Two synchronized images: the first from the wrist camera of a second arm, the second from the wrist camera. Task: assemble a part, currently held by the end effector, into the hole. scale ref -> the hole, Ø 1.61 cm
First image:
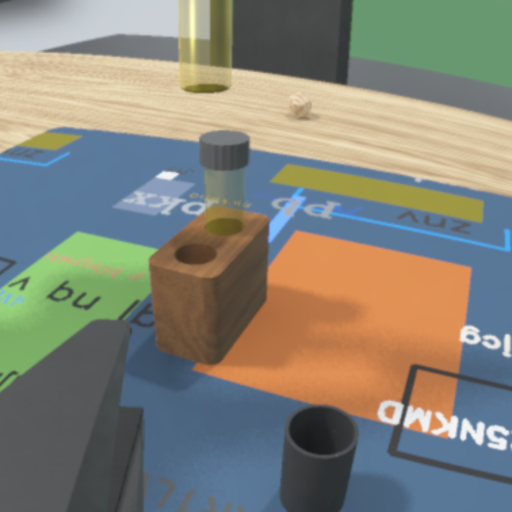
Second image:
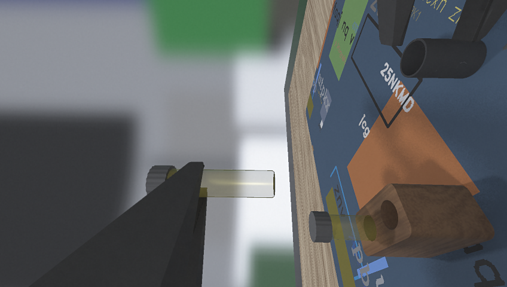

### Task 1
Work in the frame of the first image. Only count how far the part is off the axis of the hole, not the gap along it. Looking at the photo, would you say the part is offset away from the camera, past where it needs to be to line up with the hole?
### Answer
No
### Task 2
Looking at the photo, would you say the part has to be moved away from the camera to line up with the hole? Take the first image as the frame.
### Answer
Yes
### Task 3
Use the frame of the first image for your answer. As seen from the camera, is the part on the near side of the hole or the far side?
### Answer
near
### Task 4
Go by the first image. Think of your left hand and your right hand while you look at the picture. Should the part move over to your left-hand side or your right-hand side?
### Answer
It should move over to the left-hand side.
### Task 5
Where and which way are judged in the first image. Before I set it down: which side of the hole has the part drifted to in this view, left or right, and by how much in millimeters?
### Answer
Right, 4.5 millimeters
